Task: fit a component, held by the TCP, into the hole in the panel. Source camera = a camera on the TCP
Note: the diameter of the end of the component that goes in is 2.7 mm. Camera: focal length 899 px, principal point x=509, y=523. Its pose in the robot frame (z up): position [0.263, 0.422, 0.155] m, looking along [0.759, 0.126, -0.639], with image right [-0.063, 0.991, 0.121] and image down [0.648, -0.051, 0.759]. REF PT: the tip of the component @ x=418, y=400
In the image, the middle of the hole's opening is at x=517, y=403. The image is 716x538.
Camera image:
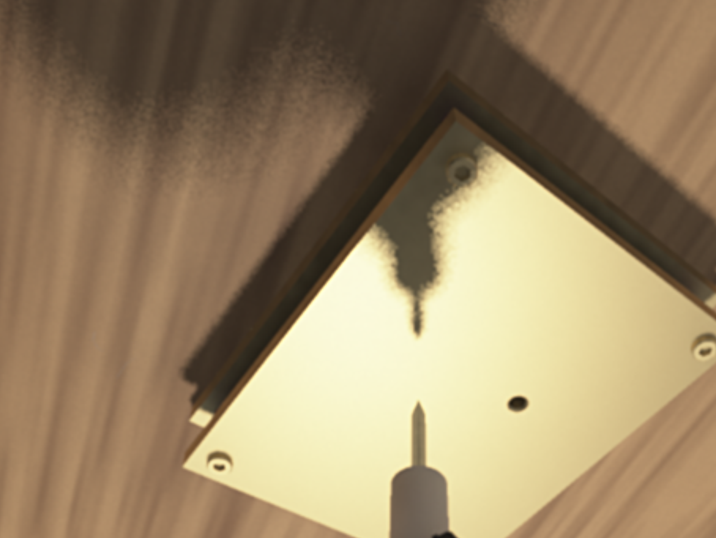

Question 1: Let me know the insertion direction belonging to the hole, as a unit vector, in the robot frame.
[0.00, 0.00, -1.00]

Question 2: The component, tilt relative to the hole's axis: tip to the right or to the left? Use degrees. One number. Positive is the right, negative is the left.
3

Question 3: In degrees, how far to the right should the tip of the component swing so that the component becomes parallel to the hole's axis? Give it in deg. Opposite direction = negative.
-3

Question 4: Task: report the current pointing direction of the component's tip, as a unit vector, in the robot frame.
[0.02, 0.05, -1.00]

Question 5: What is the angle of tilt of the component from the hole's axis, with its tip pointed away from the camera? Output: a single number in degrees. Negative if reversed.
2

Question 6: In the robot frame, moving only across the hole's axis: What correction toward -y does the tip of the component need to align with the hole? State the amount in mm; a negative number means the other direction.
-21

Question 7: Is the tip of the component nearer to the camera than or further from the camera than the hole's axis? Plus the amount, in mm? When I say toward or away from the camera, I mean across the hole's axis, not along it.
14 mm nearer

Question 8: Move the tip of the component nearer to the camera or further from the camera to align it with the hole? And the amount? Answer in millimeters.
14 mm further

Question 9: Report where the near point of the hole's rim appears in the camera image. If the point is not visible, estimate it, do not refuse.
x=517, y=397

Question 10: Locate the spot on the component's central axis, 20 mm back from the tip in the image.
x=419, y=477

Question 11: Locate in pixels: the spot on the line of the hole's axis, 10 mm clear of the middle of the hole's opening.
x=524, y=438

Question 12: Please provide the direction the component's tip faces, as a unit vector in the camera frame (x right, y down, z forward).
[-0.07, -0.75, 0.66]

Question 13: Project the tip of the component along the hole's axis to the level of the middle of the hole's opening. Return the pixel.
x=415, y=364

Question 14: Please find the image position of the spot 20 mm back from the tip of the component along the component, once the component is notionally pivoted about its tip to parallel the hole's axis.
x=425, y=479

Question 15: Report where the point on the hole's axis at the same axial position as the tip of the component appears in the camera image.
x=524, y=439

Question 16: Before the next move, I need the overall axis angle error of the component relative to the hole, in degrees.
3
